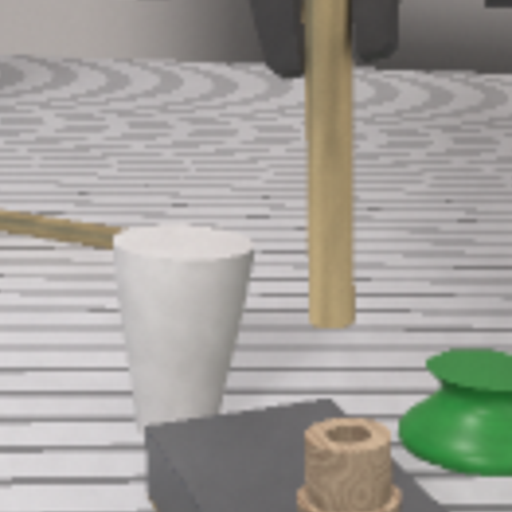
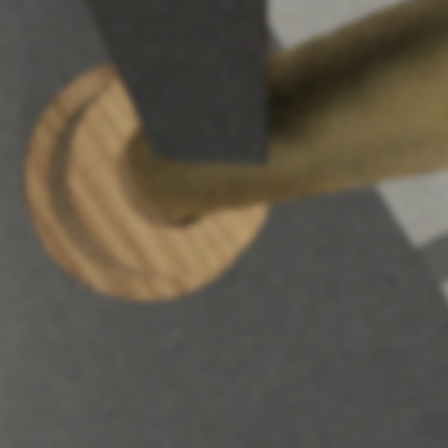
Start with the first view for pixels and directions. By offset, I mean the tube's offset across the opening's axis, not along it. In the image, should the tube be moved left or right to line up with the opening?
Right

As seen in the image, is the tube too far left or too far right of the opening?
Too far left

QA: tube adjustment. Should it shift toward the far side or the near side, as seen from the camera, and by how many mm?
Near side, 0.7 mm
